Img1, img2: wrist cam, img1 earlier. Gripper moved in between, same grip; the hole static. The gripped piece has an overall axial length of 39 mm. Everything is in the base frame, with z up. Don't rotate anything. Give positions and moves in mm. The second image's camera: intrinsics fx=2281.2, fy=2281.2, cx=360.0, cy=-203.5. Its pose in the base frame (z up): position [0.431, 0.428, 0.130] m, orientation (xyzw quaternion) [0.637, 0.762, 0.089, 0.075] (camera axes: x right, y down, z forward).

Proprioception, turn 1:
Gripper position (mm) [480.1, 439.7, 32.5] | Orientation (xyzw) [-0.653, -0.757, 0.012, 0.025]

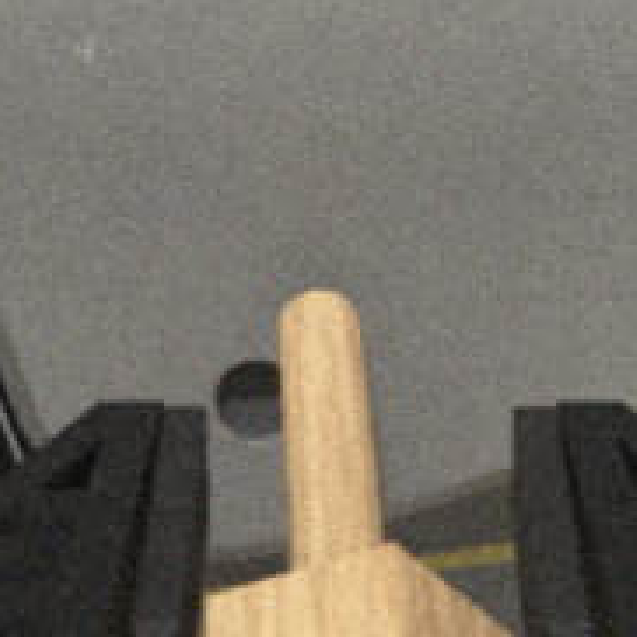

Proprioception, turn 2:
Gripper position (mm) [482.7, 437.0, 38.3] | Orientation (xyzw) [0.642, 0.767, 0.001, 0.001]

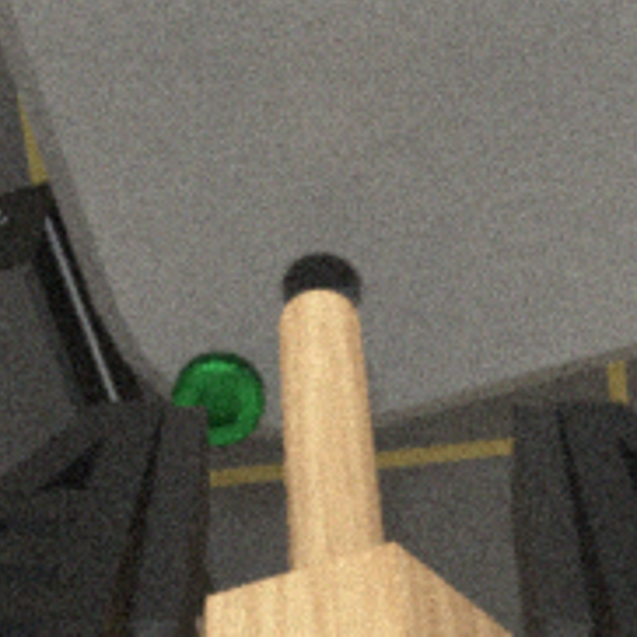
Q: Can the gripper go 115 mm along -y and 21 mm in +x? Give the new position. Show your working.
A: Now at [482.7, 437.0, 38.3]
Move by [21.0, -115.0, 0.0]
x: 482.7 + 21.0 = 503.7
y: 437.0 - 115.0 = 322.0
z: 38.3 + 0.0 = 38.3
Answer: [503.7, 322.0, 38.3]
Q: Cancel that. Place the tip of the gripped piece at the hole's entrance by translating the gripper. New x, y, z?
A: [484.8, 437.3, 29.9]
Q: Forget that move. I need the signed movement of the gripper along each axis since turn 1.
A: [2.6, -2.7, 5.8]
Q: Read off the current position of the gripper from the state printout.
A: [482.7, 437.0, 38.3]
